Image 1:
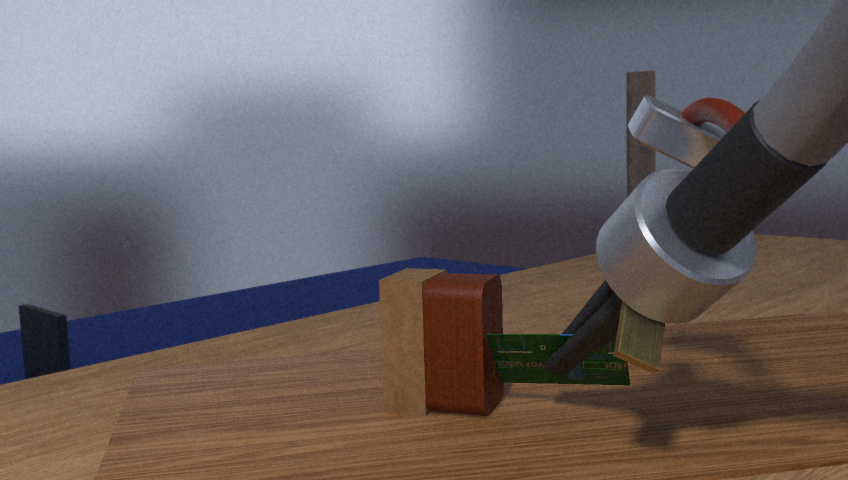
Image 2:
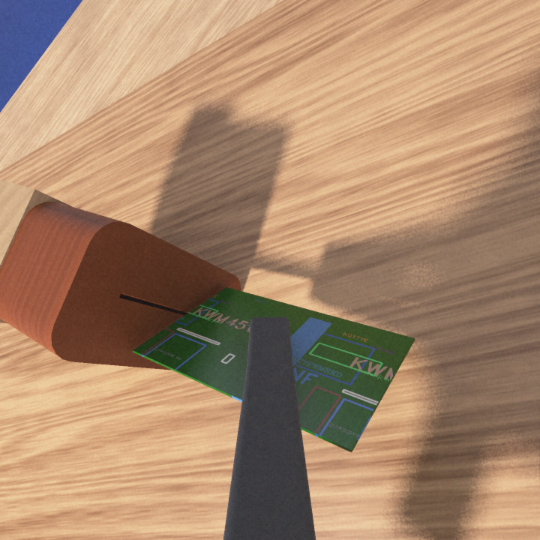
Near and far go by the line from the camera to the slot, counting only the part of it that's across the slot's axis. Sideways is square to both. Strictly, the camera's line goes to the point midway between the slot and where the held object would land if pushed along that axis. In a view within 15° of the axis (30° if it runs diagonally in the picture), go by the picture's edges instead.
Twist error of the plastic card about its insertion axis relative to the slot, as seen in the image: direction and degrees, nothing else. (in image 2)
counterclockwise 40.1°
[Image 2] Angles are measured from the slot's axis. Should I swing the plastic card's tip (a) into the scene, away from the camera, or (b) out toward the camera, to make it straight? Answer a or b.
b
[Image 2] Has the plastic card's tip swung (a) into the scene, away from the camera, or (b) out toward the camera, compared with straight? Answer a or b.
a
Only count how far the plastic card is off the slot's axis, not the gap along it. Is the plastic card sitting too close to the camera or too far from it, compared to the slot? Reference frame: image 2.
Too far
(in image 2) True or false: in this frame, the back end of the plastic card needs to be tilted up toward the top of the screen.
False
